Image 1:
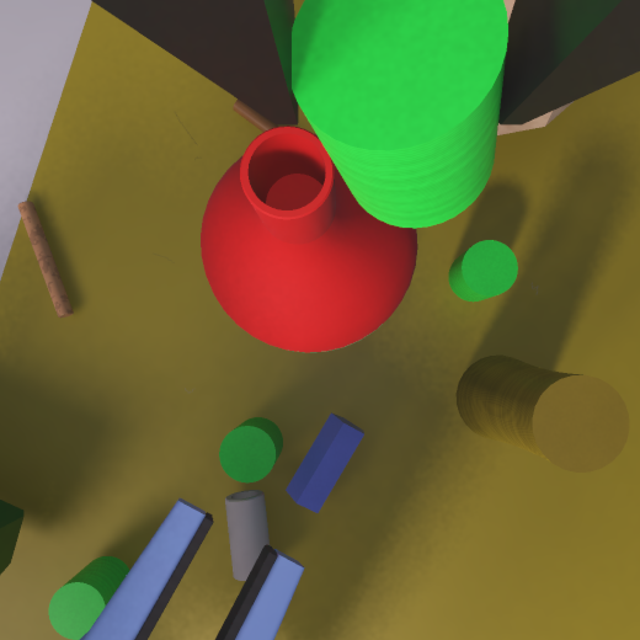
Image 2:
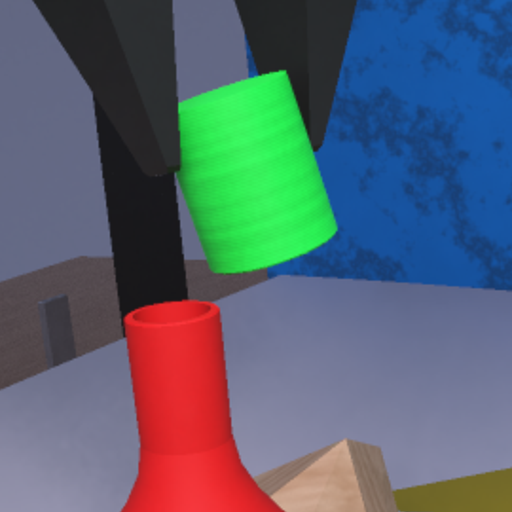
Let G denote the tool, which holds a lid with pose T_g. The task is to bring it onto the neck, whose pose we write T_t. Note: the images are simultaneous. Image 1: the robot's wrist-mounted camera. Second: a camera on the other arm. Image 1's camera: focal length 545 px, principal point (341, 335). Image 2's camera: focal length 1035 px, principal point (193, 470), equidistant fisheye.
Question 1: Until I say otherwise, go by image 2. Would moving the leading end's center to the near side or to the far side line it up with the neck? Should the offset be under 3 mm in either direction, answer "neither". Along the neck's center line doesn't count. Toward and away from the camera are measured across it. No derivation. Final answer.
near side

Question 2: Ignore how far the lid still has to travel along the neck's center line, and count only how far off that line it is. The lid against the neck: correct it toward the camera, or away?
toward the camera

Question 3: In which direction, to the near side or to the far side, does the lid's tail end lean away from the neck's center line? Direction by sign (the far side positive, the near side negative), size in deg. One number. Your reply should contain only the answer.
-3

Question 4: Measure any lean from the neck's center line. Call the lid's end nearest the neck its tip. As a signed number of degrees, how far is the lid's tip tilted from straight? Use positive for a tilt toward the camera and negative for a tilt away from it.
-3°

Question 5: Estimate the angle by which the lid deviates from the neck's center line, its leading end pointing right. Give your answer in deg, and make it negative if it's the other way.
+13

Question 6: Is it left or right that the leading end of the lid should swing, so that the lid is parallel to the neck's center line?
left
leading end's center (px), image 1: (417, 155)
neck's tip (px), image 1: (286, 171)
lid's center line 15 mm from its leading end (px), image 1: (403, 90)
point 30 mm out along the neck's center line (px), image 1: (247, 46)
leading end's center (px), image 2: (273, 248)
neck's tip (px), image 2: (171, 312)
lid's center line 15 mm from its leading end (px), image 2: (238, 145)
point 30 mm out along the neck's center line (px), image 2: (144, 80)
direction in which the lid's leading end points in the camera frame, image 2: [0.33, 0.85, 0.40]
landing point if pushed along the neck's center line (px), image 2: (277, 287)
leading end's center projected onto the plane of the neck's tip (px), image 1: (411, 170)

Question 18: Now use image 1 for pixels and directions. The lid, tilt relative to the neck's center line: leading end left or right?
right
